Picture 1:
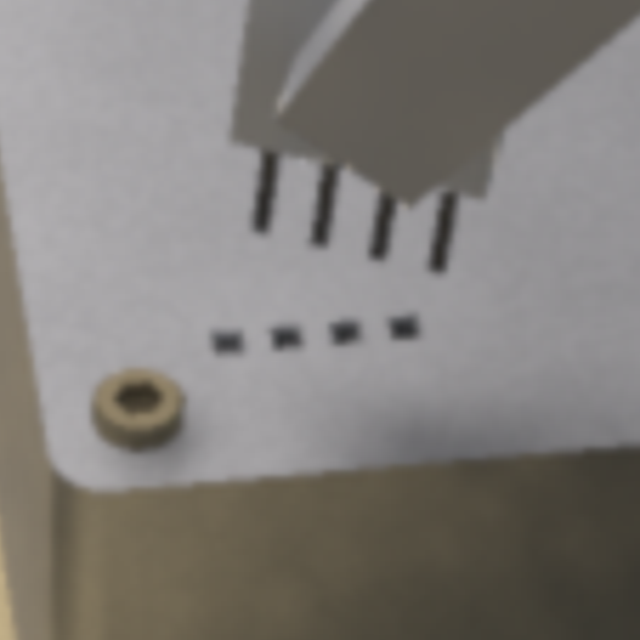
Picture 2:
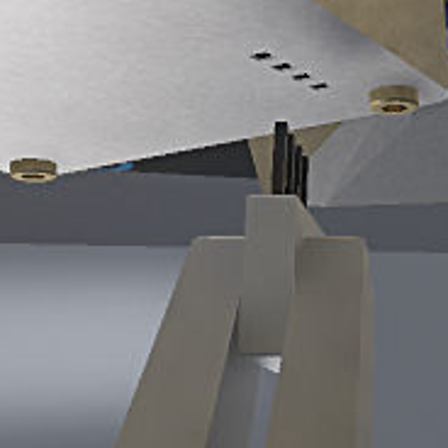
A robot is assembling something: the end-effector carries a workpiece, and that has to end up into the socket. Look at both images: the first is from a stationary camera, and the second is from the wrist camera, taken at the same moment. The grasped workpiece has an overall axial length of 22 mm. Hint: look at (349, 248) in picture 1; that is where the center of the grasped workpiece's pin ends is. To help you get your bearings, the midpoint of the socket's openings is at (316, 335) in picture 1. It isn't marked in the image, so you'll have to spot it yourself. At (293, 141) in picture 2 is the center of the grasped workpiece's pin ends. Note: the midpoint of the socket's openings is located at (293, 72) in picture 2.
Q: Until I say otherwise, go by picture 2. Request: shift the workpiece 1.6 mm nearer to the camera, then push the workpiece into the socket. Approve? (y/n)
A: No. That move goes the wrong way. Swing the workpiece's tail end 4° to the right and 2° further from the camera, pivoting on its tip. Twist it 21° anticlockwise, as seen from its tail end. Move the workpiece 1.6 mm further from the camera. Then slide it straight in.
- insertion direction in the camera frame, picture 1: [0.03, 0.59, 0.81]
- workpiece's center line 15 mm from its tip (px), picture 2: (285, 293)
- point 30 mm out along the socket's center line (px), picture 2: (303, 374)
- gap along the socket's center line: 7.6 mm
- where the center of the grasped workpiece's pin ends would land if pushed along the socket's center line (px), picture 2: (290, 67)
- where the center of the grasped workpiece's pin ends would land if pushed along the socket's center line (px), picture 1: (343, 340)
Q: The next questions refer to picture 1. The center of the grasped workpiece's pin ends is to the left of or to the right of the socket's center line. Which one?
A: right
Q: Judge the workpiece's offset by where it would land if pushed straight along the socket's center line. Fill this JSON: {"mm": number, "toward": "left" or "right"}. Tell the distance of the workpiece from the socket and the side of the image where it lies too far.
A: {"mm": 1.5, "toward": "right"}
